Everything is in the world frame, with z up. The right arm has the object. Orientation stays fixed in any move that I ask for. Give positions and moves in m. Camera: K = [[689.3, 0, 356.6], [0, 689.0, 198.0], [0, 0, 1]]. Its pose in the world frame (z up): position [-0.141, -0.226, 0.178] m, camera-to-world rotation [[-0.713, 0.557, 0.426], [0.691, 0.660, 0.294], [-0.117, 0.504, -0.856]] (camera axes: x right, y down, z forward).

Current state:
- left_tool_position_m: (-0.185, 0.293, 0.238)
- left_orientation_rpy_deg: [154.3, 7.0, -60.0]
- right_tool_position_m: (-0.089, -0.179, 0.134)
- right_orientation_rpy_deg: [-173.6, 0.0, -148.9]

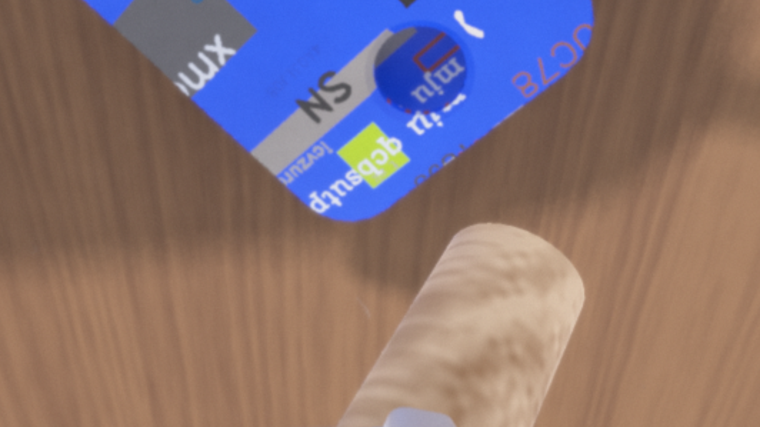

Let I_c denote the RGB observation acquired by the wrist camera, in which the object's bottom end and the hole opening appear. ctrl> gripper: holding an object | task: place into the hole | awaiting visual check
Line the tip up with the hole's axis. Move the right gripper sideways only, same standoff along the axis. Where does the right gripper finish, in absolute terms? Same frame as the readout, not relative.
(-0.079, -0.191, 0.134)
